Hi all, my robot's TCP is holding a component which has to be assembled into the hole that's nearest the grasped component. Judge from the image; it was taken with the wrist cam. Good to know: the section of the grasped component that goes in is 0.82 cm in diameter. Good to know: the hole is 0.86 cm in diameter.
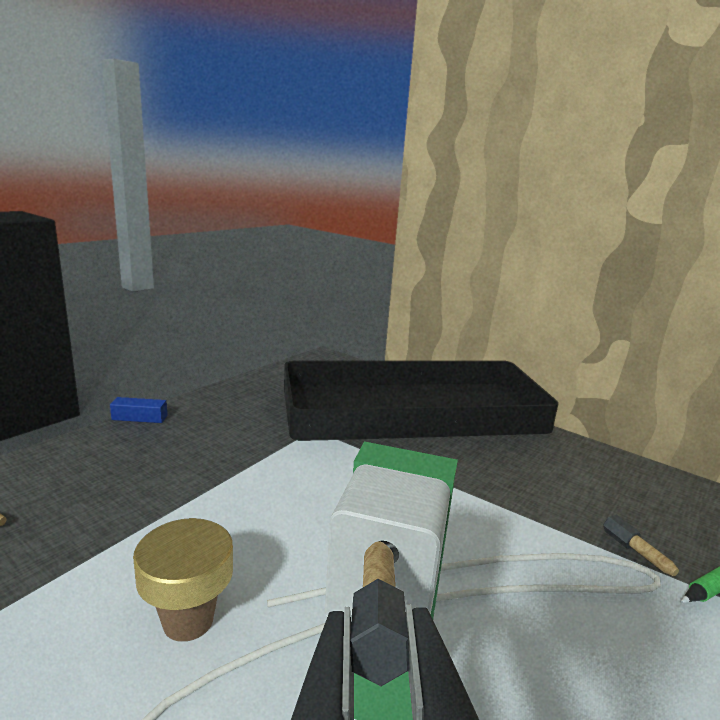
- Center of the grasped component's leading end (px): (378, 549)
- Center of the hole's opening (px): (385, 552)
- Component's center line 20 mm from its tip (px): (379, 585)
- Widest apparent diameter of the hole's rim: 29 px
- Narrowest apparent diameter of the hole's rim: 23 px
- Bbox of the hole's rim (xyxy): [371, 540, 399, 564]
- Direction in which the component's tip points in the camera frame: [0.03, -0.10, 0.99]
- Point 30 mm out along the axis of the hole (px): (358, 631)
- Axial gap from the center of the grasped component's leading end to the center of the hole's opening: 4.6 mm
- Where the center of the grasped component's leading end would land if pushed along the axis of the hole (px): (382, 539)
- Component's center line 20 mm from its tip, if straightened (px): (360, 600)

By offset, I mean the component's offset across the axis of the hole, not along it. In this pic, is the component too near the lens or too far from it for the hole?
Too near

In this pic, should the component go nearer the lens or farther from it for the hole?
Farther

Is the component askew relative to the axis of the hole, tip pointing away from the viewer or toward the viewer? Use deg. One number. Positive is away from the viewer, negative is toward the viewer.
+18

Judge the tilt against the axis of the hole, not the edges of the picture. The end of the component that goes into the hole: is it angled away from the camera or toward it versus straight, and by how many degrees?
Away from the camera, 18°

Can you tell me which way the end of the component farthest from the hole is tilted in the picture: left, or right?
Right

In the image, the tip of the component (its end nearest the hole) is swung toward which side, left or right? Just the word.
left
